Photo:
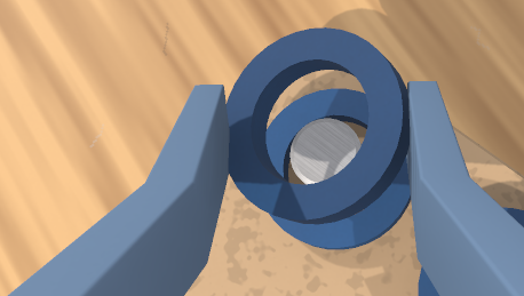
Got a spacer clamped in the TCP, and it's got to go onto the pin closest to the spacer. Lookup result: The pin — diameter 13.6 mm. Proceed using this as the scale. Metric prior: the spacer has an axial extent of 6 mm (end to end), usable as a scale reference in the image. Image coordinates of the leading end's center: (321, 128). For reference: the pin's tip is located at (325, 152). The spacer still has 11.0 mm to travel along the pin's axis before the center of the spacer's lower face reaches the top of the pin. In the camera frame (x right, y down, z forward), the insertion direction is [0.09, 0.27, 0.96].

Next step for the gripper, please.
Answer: Swing the spacer's rear end 15° to the right, pivoting on its leading end. Then guide it straight on.
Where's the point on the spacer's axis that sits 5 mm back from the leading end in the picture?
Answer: (309, 121)
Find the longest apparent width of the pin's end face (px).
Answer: 63 px
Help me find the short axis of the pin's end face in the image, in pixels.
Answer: 60 px
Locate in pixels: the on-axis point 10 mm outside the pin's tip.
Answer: (316, 141)
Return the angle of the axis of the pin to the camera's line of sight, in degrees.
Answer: 14°
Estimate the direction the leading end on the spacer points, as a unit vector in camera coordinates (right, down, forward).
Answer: [0.35, 0.28, 0.89]
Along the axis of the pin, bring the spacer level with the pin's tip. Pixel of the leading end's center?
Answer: (330, 142)
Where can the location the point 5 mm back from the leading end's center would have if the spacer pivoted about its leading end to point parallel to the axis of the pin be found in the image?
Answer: (317, 121)
